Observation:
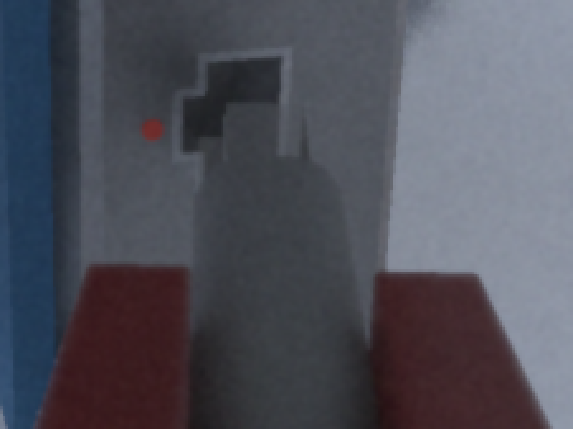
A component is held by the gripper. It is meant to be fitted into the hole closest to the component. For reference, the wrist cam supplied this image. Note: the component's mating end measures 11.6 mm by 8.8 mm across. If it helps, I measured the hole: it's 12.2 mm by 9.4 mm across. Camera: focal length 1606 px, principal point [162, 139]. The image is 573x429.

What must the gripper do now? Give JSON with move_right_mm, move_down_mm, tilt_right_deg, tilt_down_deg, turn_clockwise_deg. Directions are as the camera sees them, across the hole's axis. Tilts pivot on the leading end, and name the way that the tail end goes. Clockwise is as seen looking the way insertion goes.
{"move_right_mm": 1.2, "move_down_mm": 0.3, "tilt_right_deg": 16, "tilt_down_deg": 0, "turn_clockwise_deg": 0}
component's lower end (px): [261, 163]
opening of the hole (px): [242, 120]
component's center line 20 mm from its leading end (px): [268, 277]
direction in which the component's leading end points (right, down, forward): [0.03, -0.41, 0.91]
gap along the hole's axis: 0.010 m
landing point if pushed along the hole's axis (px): [229, 119]
